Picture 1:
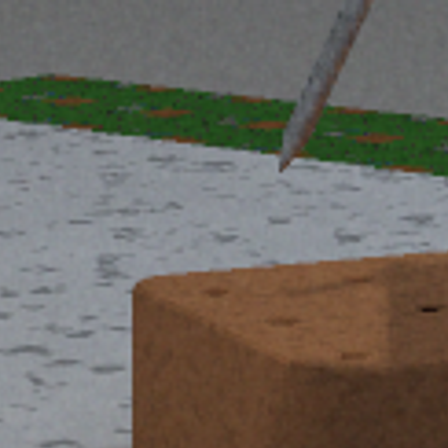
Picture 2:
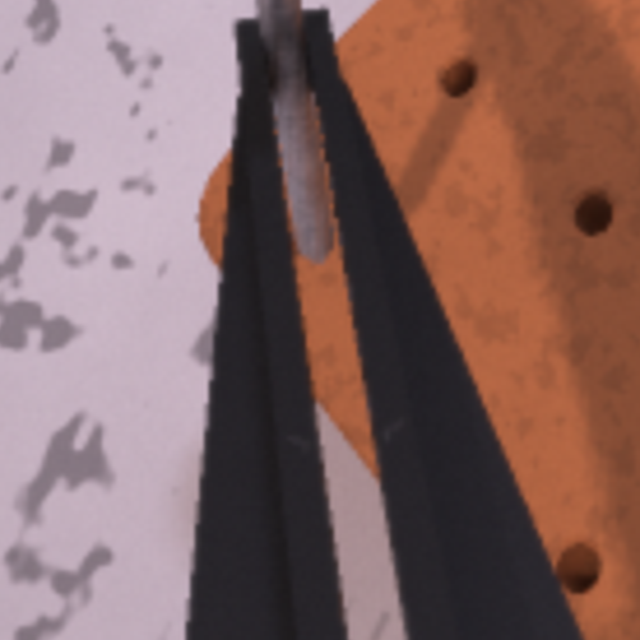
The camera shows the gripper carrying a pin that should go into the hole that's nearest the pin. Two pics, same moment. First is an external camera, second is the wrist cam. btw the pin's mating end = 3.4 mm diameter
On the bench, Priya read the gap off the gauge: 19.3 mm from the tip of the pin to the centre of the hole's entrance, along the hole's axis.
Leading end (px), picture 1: (280, 172)
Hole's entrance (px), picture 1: (281, 321)
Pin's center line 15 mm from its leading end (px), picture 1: (326, 71)
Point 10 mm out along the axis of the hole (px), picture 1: (283, 246)
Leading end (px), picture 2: (318, 262)
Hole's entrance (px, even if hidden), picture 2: (429, 385)
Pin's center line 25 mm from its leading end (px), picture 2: (301, 149)
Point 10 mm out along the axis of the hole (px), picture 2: (380, 338)
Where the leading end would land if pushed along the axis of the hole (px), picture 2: (414, 355)
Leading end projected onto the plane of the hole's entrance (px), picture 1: (276, 316)
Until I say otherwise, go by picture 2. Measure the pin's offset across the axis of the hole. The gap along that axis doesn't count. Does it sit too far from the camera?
Yes.
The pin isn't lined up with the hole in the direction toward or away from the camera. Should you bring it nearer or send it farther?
Nearer
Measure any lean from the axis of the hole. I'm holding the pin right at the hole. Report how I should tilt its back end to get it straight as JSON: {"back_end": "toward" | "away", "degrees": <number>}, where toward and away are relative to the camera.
{"back_end": "away", "degrees": 22.4}
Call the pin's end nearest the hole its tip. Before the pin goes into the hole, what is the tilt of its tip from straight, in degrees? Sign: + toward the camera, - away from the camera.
-22.4°
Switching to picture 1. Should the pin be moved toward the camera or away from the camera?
toward the camera
